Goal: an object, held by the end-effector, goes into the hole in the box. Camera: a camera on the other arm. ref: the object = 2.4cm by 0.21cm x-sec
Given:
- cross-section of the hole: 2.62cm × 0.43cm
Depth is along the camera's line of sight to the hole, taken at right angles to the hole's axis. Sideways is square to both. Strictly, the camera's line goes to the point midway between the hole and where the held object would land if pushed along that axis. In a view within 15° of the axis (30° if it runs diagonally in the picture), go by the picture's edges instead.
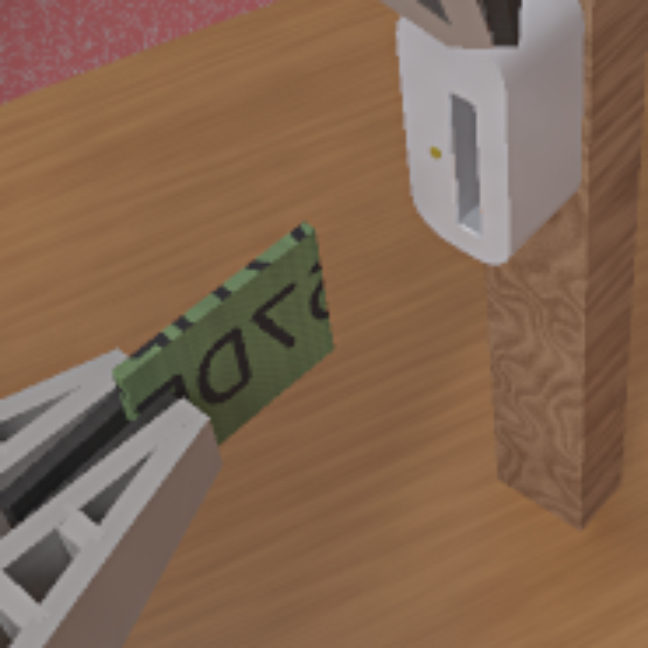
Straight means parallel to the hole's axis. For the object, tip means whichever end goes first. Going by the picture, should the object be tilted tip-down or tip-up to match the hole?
tip-up

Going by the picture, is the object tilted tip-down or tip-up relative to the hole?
tip-down

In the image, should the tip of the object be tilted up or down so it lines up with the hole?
up

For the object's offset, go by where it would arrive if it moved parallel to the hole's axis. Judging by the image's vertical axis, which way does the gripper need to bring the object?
Down
